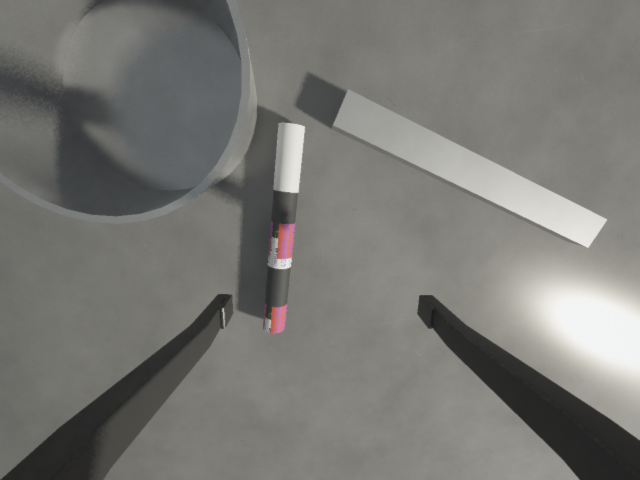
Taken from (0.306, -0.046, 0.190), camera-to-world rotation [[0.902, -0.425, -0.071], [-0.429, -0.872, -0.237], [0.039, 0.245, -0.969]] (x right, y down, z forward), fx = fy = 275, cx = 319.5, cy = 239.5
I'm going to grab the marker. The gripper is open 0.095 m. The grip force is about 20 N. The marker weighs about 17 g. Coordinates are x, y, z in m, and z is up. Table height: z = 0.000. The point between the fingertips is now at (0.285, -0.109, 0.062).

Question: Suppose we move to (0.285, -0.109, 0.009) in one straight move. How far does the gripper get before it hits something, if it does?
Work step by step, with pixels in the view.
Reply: Path of the gripper's tip: (326, 304) to (322, 268)
Height above the table: 0.062 m to 0.009 m
Nothing is in the way.
Answer: All the way

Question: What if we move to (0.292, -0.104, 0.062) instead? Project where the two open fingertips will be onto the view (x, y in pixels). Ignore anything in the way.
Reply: (240, 289) and (427, 290)

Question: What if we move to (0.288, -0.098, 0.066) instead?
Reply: (223, 285) and (417, 286)

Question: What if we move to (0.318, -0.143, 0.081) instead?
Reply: (322, 353) and (523, 352)

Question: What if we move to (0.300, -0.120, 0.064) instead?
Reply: (269, 310) and (453, 311)

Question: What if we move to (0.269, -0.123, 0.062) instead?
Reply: (219, 338) and (398, 338)

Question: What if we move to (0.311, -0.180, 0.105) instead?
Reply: (348, 469) and (571, 464)

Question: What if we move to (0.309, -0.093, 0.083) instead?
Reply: (251, 272) and (476, 273)
